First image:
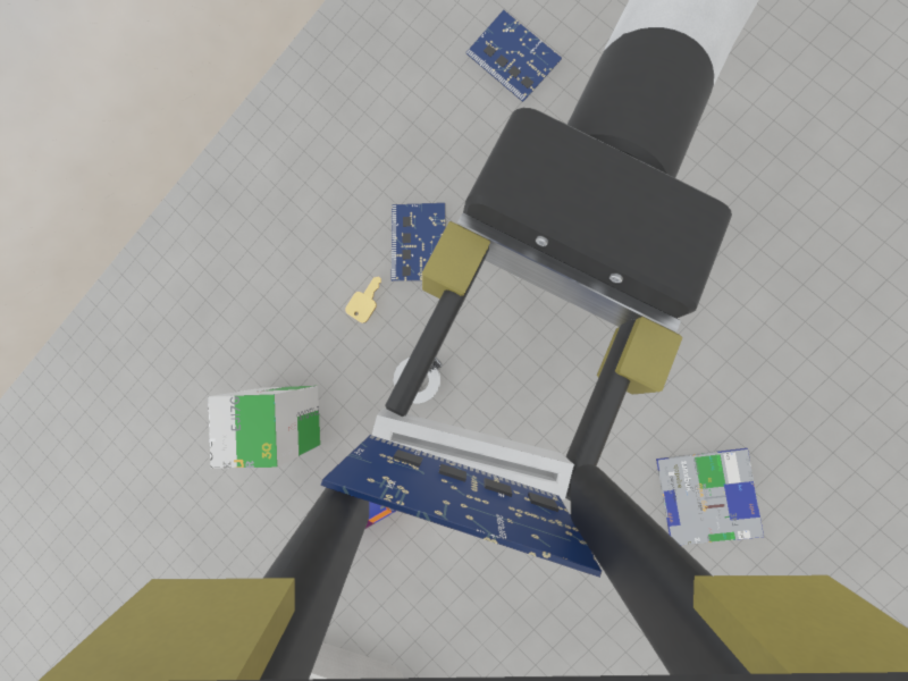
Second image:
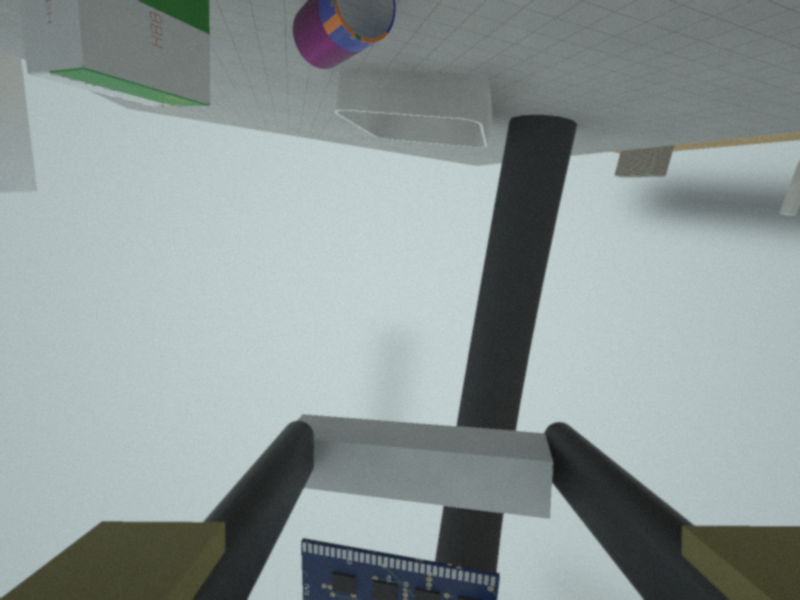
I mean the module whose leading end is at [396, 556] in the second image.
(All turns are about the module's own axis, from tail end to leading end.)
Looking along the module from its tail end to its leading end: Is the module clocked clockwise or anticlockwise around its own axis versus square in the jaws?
clockwise

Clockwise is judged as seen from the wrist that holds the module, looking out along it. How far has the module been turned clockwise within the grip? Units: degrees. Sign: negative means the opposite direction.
17
